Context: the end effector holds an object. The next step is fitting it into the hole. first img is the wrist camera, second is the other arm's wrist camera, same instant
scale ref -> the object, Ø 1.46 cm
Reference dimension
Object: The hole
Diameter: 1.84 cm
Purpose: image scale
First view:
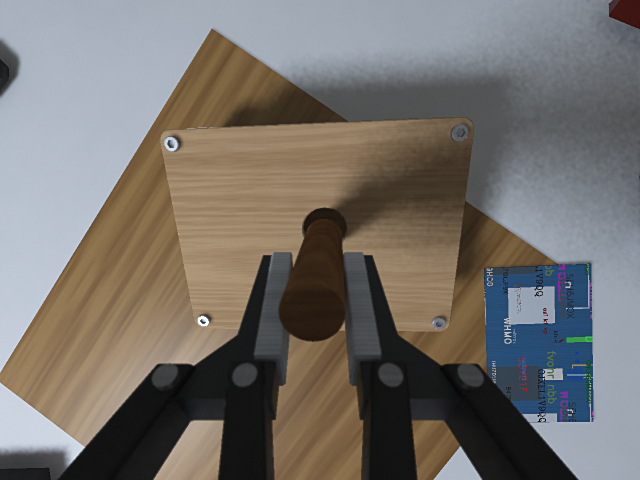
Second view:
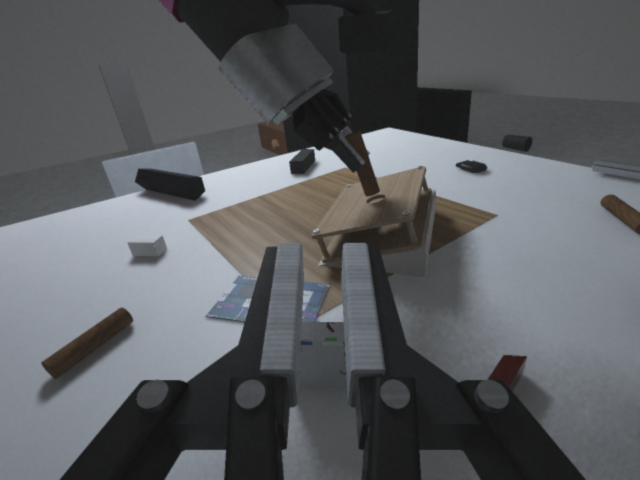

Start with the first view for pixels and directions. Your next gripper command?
It's lined up and straight, so guide it straight in.
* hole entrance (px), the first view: [324, 229]
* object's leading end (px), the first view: [324, 236]
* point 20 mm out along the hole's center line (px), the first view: [321, 244]
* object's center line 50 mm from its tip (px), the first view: [314, 296]
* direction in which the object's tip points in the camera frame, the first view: [0.07, -0.32, 0.95]
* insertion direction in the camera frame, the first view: [0.07, -0.32, 0.95]
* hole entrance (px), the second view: [375, 198]
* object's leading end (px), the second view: [372, 192]
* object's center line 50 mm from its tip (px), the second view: [355, 142]
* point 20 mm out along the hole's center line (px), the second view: [369, 179]
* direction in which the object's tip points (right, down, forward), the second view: [0.36, 0.86, 0.37]
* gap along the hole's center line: 6.4 mm
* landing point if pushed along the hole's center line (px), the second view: [374, 199]
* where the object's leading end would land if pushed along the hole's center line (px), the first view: [324, 232]

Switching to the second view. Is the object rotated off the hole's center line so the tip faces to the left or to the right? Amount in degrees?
0°
